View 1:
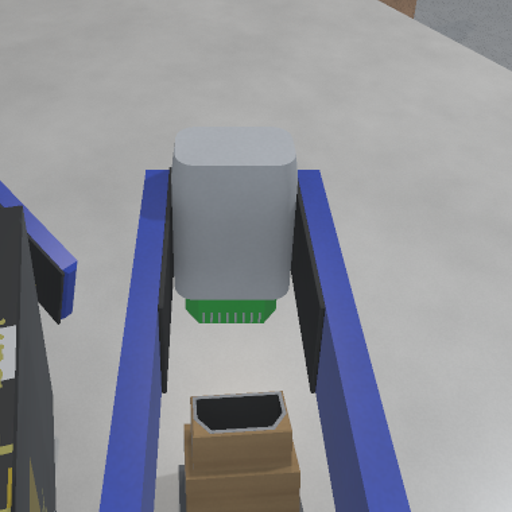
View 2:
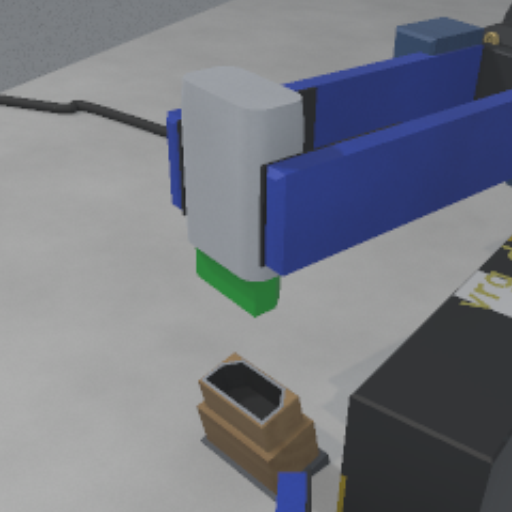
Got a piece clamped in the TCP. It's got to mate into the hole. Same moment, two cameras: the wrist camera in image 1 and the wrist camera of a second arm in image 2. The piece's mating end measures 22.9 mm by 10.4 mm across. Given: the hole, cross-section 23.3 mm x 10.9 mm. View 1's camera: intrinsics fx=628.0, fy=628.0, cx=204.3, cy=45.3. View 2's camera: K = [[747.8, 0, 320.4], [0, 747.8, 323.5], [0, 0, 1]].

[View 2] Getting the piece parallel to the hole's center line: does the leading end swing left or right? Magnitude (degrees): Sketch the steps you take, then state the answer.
Leading end at [242, 289]
30 mm back along its center line: [241, 175]
If it were straight, that would be at [218, 186]
The difference has a component of 25.5 px right
At about 4.62 px/mm, that's 25.5 / 4.62 = 5.5 mm
Its rear end leans asin(5.5 / 30) = 11° that way, so its leading end points left
Final answer: 11 degrees right
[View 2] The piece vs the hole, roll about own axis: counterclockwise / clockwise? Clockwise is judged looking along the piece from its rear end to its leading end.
clockwise
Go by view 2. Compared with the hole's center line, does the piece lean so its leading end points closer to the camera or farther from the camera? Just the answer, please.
closer
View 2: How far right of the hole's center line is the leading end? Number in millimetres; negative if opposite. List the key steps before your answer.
Leading end at [242, 289], hole at [247, 387]
Gap along the axis ≈ 35.8 mm
Pushed straight in, it lands at [263, 384]
Its miss has a component of 16.7 px right
Scale that way ≈ 3.64 px/mm
Offset = 16.7 / 3.64 = 4.6 mm
Final answer: 4.6
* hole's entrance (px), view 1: [239, 412]
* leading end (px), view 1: [230, 306]
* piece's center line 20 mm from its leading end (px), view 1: [232, 247]
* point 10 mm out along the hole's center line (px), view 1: [239, 381]
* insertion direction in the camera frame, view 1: [0.01, 0.97, 0.23]
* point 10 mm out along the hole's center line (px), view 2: [241, 363]
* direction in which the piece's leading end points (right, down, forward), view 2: [-0.06, 0.81, 0.59]
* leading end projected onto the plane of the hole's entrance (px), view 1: [230, 423]
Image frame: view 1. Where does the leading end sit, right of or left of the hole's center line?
left
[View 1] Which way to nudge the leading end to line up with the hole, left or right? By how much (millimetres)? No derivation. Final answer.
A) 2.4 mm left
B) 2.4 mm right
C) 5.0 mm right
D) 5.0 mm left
B
